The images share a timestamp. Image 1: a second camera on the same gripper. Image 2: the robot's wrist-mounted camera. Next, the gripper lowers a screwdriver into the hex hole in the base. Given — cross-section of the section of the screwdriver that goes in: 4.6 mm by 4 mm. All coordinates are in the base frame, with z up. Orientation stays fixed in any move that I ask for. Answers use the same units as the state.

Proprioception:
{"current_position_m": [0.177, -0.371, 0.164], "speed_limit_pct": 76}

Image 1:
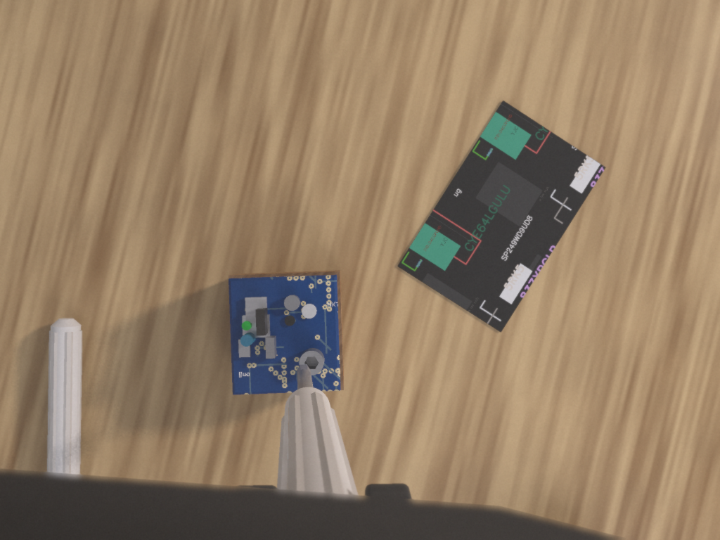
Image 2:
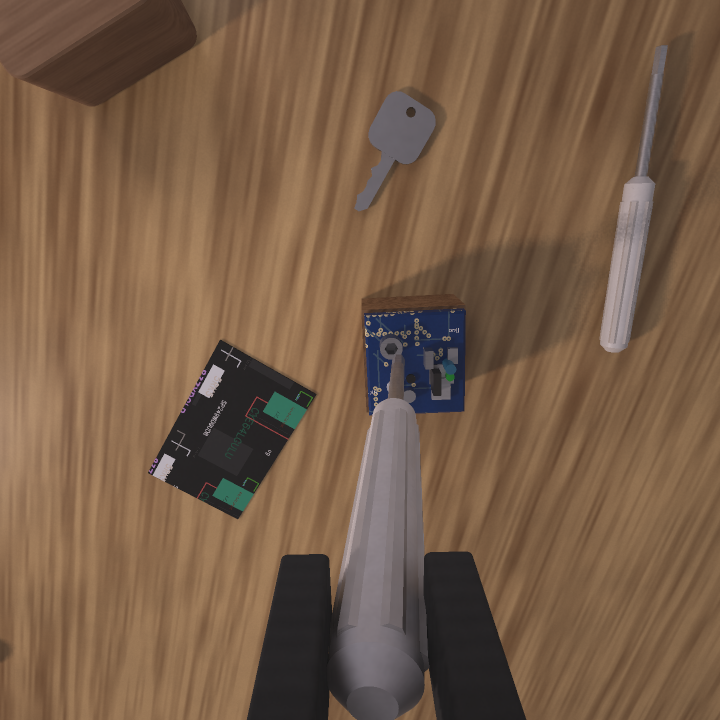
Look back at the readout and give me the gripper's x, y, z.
[0.177, -0.371, 0.164]
